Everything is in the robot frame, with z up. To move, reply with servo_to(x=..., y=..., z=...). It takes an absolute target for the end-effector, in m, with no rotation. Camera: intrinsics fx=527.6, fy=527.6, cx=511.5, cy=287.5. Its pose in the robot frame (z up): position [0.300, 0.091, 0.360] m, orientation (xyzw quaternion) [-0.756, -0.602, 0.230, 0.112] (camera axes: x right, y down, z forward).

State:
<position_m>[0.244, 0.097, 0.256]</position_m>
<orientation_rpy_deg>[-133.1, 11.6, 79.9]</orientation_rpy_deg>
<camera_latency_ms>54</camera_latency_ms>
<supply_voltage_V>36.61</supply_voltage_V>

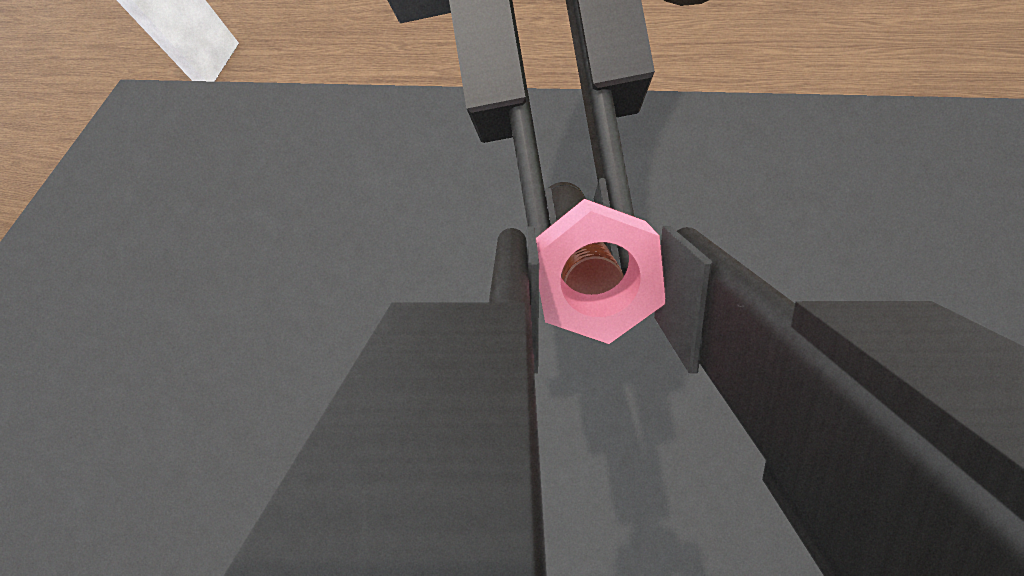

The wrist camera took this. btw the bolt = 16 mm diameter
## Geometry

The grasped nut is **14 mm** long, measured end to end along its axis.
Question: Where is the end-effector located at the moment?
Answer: [0.244, 0.097, 0.256]
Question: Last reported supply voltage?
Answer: 36.61 V
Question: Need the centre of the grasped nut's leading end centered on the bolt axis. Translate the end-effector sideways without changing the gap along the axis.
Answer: servo_to(x=0.250, y=0.096, z=0.249)
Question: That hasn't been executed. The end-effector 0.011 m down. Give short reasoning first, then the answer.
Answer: Now at [0.244, 0.097, 0.256]
Move by [0.000, 0.000, -0.011]
x: 0.244 + 0.000 = 0.244
y: 0.097 + 0.000 = 0.097
z: 0.256 - 0.011 = 0.245
Answer: servo_to(x=0.244, y=0.097, z=0.245)
